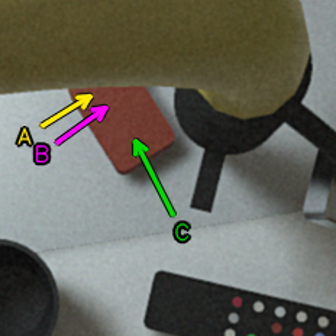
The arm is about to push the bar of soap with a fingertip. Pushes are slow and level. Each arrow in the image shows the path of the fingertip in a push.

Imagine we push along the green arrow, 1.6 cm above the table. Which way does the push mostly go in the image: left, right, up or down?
up

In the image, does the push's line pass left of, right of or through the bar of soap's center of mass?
Through it

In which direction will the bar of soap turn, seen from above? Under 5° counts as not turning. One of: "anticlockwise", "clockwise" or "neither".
neither
